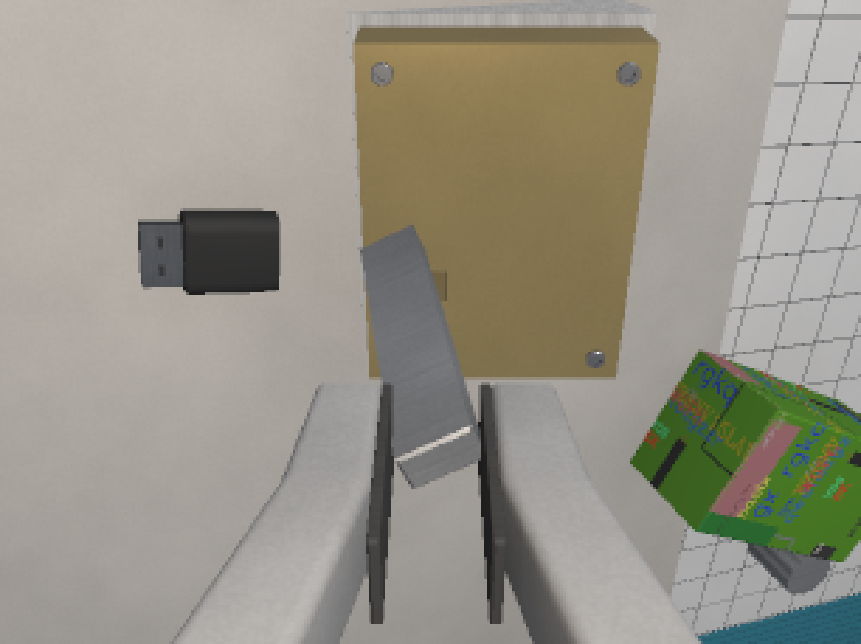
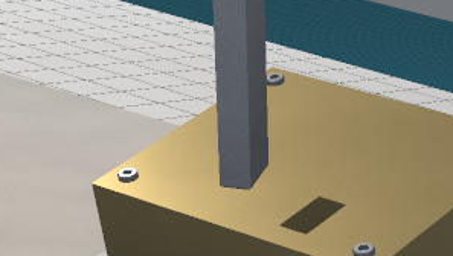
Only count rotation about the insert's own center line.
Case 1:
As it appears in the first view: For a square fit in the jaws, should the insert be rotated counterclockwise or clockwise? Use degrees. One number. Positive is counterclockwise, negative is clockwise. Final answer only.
-24

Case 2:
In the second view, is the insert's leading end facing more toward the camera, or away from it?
Away
